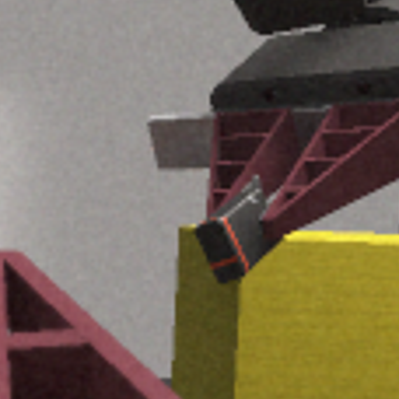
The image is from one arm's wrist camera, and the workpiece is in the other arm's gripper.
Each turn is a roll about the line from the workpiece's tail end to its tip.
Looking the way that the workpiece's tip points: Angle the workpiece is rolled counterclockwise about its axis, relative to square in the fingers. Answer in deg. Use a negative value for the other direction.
-18
